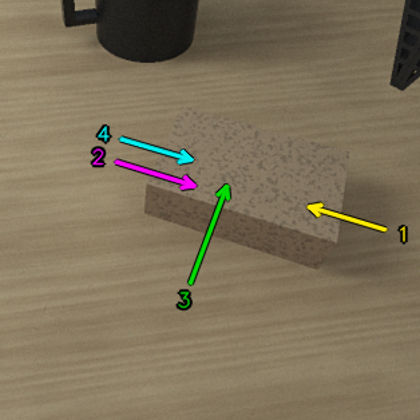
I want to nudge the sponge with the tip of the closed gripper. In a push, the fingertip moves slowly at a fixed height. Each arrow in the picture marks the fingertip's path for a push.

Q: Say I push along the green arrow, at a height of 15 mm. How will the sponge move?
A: It slides, and turns clockwise by about 20° (seen from above).
